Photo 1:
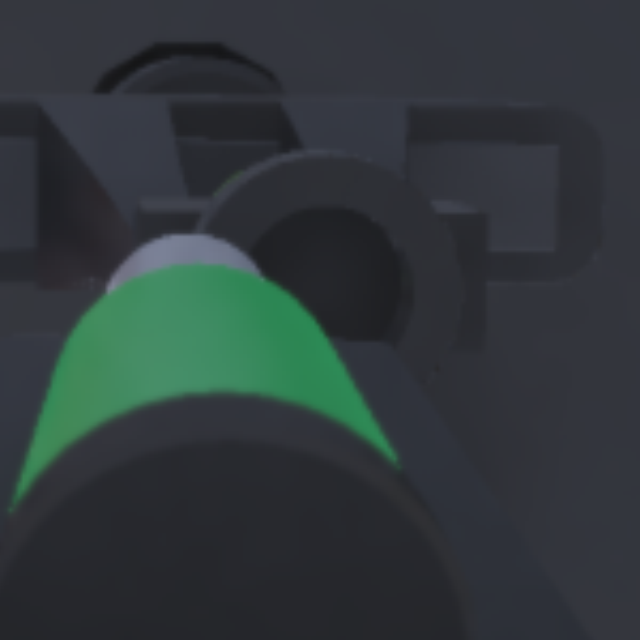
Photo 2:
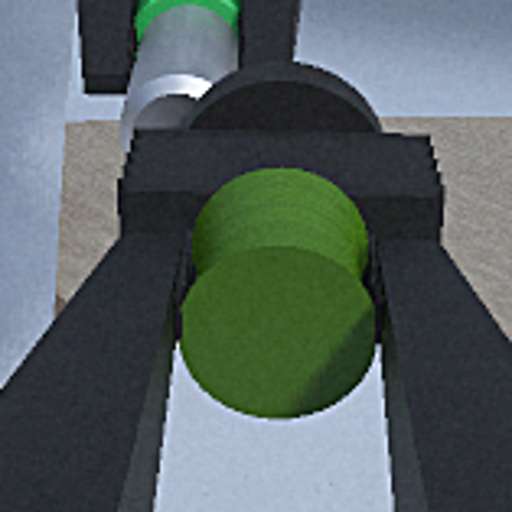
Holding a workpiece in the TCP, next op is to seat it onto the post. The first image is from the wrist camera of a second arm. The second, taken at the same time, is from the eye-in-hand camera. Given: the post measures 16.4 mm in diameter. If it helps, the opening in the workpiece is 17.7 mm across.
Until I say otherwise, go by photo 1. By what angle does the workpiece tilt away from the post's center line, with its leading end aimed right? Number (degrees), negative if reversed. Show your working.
Leading end at (326, 294)
30 mm back along its center line: (291, 257)
If it were straight, that would be at (301, 257)
The difference has a component of 9.9 px left
At about 8.51 px/mm, that's 9.9 / 8.51 = 1.2 mm
Its back end leans asin(1.2 / 30) = 2° that way, so its leading end points right
Answer: 2
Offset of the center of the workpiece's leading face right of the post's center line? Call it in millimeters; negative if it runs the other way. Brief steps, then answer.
Leading end at (326, 294), post at (187, 316)
Gap along the axis ≈ 4.8 mm
Pushed straight on, it lands at (331, 301)
Its miss has a component of 144.0 px right
Scale that way ≈ 10.37 px/mm
Offset = 144.0 / 10.37 = 13.9 mm
Answer: 13.9
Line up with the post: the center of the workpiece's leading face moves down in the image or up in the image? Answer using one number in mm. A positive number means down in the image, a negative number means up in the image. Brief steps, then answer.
Leading end at (326, 294), post at (187, 316)
Gap along the axis ≈ 4.8 mm
Pushed straight on, it lands at (331, 301)
Its miss has a component of 13.7 px up in the image
Scale that way ≈ 10.26 px/mm
Offset = 13.7 / 10.26 = 1.3 mm
Answer: 1.3
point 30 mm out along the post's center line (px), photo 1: (183, 274)
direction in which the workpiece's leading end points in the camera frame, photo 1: [0.07, 0.17, -0.98]
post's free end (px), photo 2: (178, 136)
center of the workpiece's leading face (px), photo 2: (281, 160)
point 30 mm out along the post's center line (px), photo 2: (166, 229)
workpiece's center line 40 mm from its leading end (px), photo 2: (278, 302)
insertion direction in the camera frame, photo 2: [-0.03, -0.40, 0.91]
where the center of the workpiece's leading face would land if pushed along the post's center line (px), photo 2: (280, 147)
